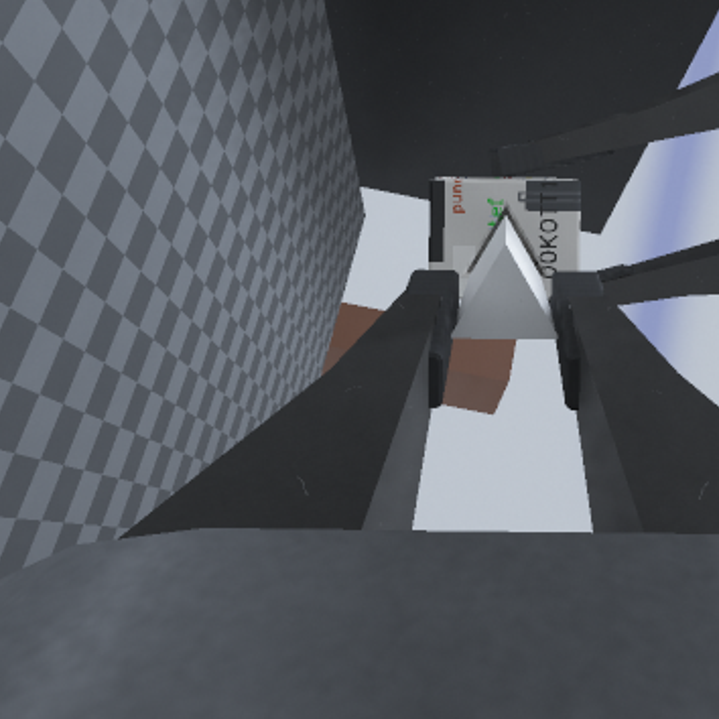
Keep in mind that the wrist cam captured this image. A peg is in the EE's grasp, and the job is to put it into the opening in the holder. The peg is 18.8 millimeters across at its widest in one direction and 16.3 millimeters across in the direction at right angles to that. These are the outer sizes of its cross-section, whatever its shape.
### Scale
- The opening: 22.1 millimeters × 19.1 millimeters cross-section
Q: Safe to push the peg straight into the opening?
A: Yes. It's lined up and straight, so guide it straight in.

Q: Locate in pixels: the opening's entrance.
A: (505, 251)

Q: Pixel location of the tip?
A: (505, 255)

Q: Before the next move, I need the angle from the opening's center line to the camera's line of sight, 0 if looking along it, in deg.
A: 6

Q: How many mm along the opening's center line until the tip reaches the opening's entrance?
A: Hard to tell when looking along the axis: probably 0 to 14 mm. A side view would settle it.

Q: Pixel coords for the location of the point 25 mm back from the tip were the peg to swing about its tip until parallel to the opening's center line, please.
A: (505, 267)

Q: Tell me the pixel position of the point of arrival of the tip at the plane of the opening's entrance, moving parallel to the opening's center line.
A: (505, 251)

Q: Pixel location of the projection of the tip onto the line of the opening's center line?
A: (505, 255)
